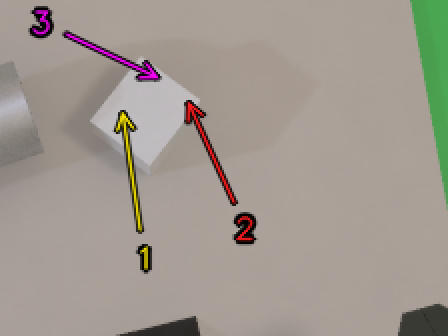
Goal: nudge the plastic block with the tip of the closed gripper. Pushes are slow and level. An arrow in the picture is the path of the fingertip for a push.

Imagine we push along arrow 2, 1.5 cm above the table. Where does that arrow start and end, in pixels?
From [234, 202] to [188, 103]

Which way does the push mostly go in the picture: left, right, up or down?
up

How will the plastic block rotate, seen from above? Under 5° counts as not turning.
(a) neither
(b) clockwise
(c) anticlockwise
c
